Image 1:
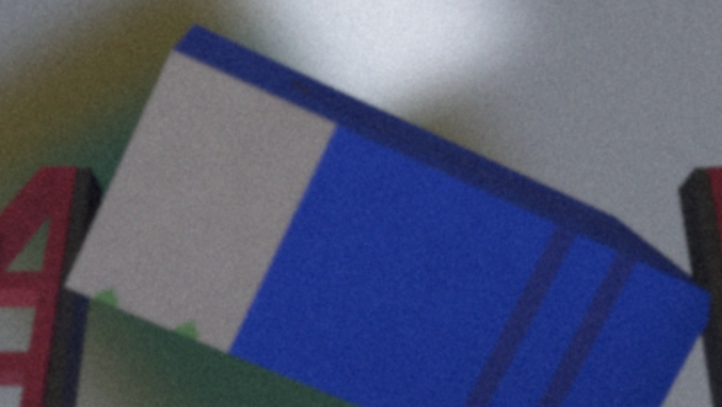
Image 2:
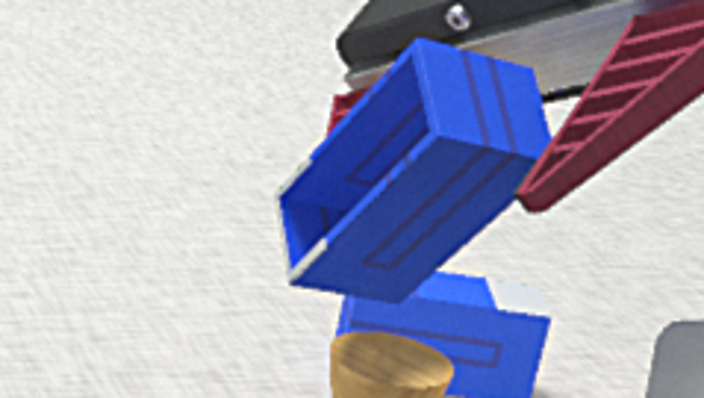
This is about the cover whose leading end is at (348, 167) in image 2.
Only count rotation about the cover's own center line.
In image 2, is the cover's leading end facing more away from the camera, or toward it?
toward
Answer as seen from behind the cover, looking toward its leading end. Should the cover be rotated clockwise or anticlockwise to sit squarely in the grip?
anticlockwise
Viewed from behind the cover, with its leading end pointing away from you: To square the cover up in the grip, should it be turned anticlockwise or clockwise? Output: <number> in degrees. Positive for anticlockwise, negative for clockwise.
25
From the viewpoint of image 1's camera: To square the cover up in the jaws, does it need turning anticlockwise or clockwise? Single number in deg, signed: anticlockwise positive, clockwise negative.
25
